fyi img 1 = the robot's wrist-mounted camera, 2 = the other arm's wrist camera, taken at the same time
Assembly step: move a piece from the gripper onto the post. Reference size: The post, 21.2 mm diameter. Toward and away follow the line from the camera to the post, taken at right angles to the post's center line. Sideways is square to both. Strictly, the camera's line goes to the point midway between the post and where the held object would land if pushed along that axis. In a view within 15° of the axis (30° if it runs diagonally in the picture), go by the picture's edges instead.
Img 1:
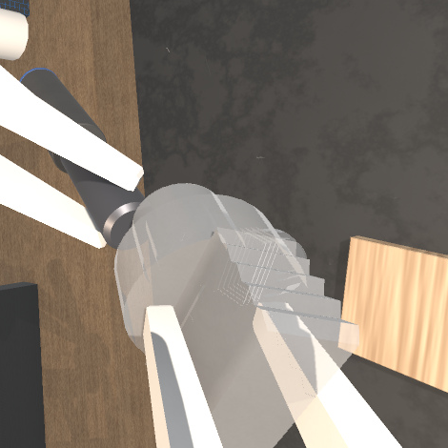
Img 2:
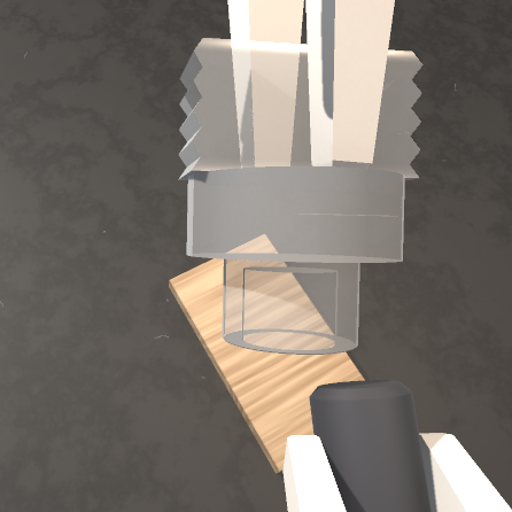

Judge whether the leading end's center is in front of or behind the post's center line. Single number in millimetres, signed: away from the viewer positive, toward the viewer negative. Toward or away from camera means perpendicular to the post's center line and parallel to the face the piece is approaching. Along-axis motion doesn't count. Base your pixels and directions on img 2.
3.6
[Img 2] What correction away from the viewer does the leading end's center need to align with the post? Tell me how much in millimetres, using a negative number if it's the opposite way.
-3.6
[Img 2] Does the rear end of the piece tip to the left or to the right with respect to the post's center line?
Right
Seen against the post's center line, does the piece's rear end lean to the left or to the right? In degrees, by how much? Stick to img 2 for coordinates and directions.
9° right
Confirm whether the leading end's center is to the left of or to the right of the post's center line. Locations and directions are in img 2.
Left
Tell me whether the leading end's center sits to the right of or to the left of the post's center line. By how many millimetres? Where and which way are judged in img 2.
13.8 mm left
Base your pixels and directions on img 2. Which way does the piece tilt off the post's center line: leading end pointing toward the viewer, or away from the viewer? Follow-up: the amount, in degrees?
10° away
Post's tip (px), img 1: (132, 229)
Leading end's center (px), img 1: (177, 221)
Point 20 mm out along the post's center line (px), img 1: (157, 266)
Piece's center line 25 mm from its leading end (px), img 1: (200, 274)
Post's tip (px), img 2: (357, 384)
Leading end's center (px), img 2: (288, 340)
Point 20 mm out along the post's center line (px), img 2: (344, 292)
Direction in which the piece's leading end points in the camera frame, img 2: [-0.02, 1.00, 0.02]
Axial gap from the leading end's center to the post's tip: 10.5 mm
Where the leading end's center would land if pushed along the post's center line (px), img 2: (293, 386)
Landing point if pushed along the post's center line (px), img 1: (163, 204)
